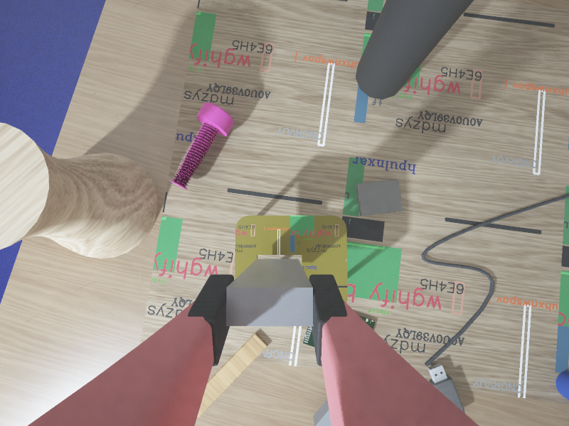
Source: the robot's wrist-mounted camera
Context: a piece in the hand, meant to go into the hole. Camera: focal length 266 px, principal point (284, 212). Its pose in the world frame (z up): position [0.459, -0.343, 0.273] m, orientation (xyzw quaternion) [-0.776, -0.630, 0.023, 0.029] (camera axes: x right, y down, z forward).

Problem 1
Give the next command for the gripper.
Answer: It's lined up and straight, so slide it straight in.

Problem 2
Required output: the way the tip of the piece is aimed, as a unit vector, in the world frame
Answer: [0.00, 0.00, -1.00]

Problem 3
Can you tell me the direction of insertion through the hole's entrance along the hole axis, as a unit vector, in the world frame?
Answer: [0.00, 0.00, -1.00]

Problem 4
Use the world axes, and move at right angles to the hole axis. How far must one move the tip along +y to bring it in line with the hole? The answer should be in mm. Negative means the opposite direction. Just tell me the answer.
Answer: 1.2
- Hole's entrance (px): (279, 266)
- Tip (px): (277, 268)
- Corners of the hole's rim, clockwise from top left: (256, 255), (302, 255), (302, 278), (256, 278)
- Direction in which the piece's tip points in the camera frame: [0.00, 0.07, 1.00]

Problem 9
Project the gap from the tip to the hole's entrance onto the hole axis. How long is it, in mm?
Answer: Hard to tell when looking along the axis: about 0 to 13 mm. A look from the side would help.
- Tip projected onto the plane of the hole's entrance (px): (277, 266)
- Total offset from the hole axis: 1.2 mm
